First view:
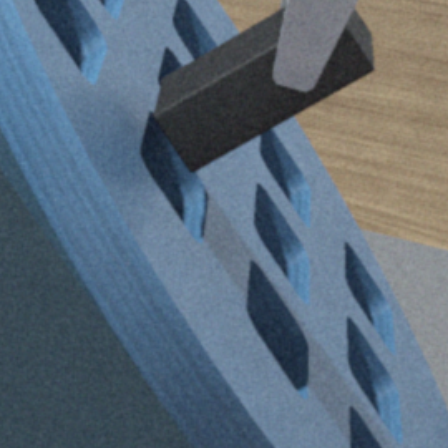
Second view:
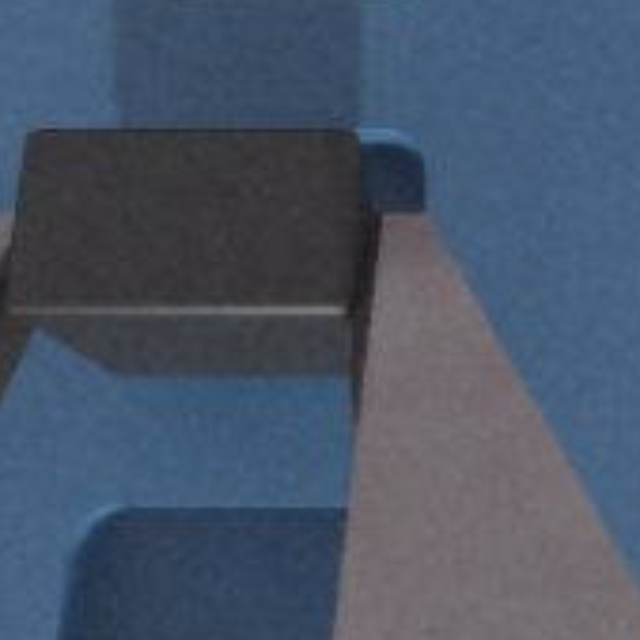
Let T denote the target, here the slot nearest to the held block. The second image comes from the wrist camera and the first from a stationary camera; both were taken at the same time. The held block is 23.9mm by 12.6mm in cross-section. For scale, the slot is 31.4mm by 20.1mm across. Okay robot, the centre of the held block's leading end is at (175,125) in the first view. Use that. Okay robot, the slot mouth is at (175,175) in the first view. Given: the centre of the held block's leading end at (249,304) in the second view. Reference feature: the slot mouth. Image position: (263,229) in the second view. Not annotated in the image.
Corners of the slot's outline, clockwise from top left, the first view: (150,105), (209,192), (201,250), (137,156)
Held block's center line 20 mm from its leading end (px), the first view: (274,68)
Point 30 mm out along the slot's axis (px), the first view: (324,91)
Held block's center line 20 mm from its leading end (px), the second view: (217,261)
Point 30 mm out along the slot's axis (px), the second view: (219,147)
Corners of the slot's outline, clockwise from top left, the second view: (113,128), (425,128), (424,338), (90,338)
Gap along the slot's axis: 5.0 mm
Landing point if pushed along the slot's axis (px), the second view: (256,313)
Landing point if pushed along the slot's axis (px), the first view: (151,139)
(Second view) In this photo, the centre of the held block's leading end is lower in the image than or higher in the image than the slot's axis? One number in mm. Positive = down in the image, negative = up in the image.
+7.8
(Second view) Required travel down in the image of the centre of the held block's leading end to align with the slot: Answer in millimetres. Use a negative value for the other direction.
-7.8
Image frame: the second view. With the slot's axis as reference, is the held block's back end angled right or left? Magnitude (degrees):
0°
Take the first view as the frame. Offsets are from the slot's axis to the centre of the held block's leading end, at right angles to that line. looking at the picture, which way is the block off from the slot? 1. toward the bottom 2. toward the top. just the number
2
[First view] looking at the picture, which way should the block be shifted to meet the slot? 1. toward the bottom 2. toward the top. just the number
1
